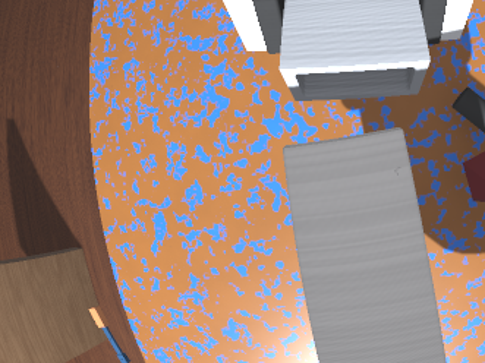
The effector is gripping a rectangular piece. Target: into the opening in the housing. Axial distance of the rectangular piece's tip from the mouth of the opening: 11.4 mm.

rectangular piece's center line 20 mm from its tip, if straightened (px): [347, 237]
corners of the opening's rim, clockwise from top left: [294, 74], [416, 66], [409, 90], [304, 97]
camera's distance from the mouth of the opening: 7.1 cm

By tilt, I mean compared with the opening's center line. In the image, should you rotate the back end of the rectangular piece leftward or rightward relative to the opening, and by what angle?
Leftward, 7°

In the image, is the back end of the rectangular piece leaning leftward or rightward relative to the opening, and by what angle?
Rightward, 7°
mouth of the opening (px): [356, 83]

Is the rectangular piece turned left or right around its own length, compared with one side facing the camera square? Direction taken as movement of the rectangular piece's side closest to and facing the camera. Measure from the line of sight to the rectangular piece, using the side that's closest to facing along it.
left
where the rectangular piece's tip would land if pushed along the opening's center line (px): [341, 90]
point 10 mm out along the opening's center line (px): [358, 129]

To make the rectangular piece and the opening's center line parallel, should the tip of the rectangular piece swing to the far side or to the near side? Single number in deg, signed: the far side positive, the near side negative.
6
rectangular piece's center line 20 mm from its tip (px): [359, 235]

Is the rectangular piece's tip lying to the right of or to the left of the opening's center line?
left
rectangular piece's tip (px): [343, 140]

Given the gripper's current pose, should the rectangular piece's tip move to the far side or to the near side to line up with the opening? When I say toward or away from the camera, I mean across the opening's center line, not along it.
near side

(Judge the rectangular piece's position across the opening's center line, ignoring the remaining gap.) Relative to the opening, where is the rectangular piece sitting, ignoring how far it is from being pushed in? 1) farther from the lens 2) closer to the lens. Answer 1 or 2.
1
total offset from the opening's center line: 4.5 mm
